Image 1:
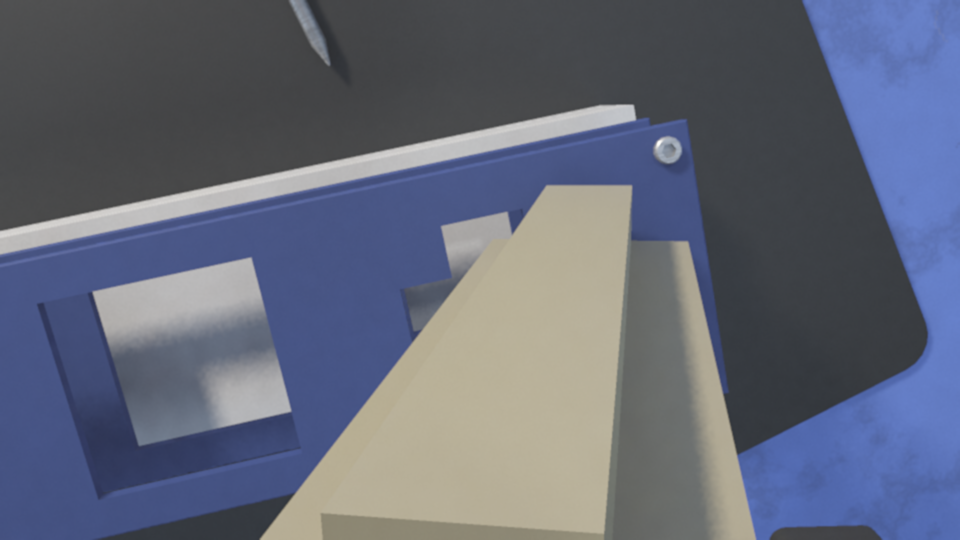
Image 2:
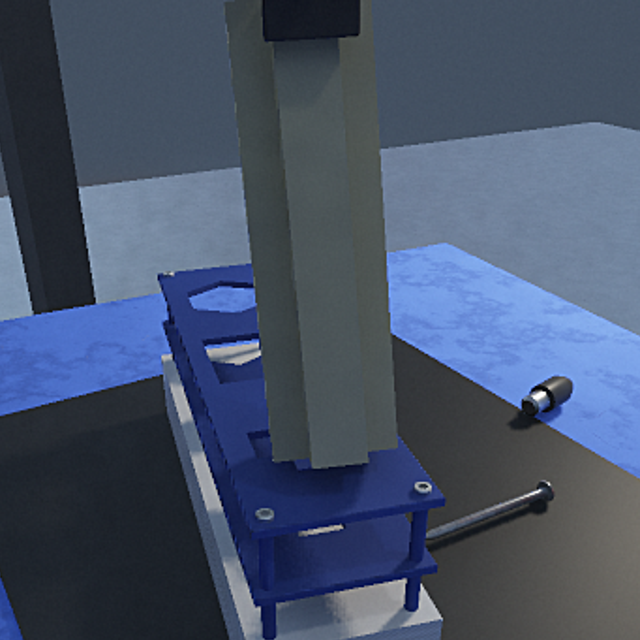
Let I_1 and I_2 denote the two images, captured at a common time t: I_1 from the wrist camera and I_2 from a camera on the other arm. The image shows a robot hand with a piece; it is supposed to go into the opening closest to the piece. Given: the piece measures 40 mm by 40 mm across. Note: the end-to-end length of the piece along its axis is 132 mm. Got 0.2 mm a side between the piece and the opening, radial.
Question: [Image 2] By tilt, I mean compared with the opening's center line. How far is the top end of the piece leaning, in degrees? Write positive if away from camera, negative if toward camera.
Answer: +16°

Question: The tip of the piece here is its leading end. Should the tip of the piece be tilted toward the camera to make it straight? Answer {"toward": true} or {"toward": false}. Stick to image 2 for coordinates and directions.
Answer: {"toward": false}

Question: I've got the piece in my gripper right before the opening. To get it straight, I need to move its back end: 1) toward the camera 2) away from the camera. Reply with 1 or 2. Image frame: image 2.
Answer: 1

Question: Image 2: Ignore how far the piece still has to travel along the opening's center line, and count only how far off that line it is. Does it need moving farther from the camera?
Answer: Yes.

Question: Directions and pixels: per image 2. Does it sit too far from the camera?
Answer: No.

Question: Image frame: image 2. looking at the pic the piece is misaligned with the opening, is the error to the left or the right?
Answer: to the right

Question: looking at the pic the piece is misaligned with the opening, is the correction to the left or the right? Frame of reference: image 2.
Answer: to the left

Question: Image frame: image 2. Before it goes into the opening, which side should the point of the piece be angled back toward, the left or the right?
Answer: It should be angled back toward the left.

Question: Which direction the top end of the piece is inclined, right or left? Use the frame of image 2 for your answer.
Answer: It is inclined to the left.
